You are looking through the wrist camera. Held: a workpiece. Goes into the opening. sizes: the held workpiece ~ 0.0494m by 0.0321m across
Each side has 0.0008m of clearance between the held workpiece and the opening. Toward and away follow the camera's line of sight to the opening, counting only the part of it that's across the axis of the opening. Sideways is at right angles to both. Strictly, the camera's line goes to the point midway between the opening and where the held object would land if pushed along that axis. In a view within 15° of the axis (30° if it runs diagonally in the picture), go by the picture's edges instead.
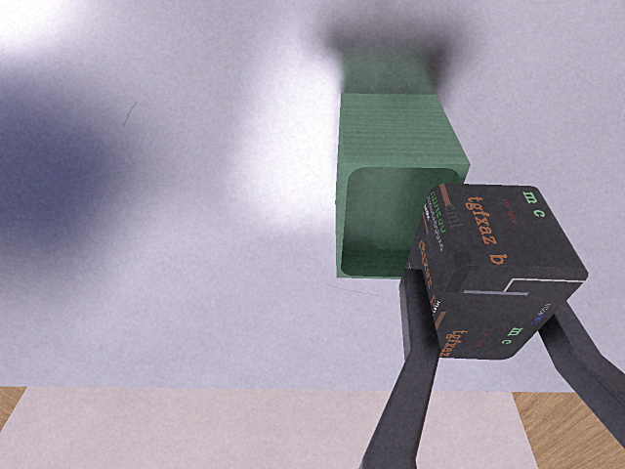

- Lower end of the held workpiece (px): [461, 241]
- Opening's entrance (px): [392, 230]
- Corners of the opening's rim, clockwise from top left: [348, 166], [464, 168], [426, 277], [340, 275]
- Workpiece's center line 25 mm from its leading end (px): [482, 306]
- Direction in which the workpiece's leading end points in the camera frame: [0.04, -0.73, 0.68]
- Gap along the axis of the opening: 4.0 mm
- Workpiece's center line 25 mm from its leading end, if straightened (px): [484, 304]
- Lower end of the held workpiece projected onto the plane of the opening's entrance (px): [458, 233]
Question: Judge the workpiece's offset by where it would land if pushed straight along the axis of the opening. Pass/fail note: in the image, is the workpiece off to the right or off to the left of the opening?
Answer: Off to the right
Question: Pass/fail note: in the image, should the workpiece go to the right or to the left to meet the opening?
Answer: To the left
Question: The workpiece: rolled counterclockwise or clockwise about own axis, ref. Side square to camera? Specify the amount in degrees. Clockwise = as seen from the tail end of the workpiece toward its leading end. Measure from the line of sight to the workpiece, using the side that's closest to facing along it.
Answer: Clockwise, 27.6°
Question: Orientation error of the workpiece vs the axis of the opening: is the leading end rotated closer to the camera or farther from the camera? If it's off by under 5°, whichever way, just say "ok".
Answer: ok
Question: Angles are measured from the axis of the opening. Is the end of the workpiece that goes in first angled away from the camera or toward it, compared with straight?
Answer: toward
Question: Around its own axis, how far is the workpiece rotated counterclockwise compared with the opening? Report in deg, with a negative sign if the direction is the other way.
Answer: -0.5
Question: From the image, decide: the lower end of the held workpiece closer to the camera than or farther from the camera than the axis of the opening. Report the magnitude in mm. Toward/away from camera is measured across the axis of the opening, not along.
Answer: Farther, 9.4 mm
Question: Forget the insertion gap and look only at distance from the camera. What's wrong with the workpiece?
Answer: Too far from the camera.
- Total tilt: 2.5°
